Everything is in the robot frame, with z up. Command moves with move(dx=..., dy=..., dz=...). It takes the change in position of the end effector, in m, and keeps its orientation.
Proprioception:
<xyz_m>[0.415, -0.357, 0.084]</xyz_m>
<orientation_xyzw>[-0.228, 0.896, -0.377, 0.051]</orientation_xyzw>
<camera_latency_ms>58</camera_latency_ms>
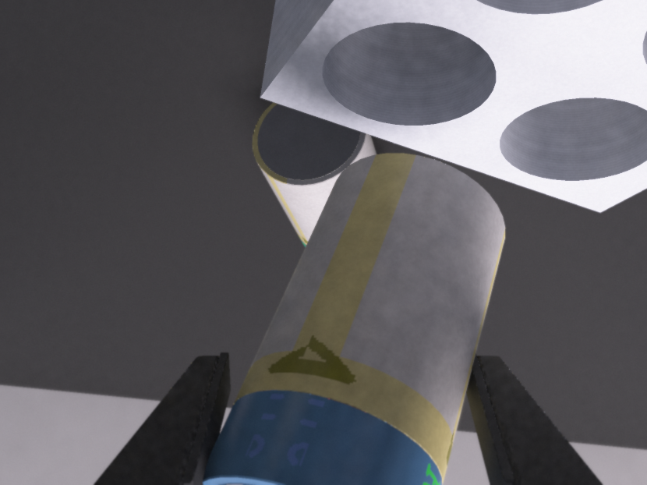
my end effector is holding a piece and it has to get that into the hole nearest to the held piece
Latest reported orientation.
[-0.228, 0.896, -0.377, 0.051]
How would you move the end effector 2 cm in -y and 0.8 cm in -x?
move(dx=-0.008, dy=-0.020, dz=0.000)
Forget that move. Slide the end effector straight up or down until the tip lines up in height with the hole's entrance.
move(dx=0.000, dy=0.000, dz=-0.026)
